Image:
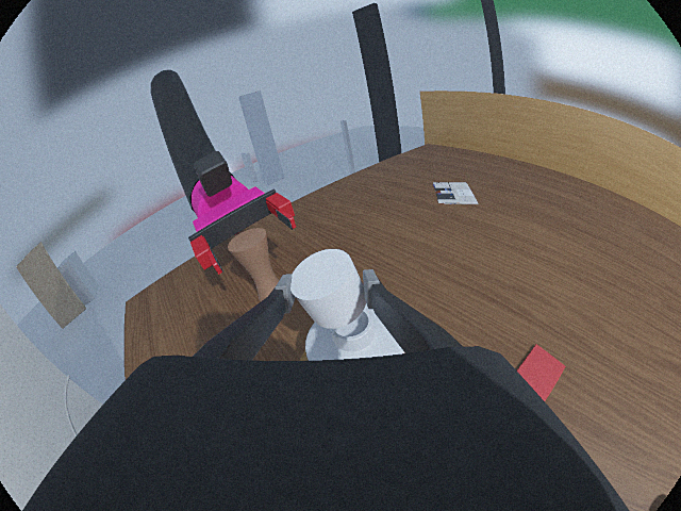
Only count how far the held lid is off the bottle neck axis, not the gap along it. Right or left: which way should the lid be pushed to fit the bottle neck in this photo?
It should be pushed to the right.
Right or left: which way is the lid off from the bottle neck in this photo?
It's off to the left.
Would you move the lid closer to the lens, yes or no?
No
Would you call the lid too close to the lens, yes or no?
Yes
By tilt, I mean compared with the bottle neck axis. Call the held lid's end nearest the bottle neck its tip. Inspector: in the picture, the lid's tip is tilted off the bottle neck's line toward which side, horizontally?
Right
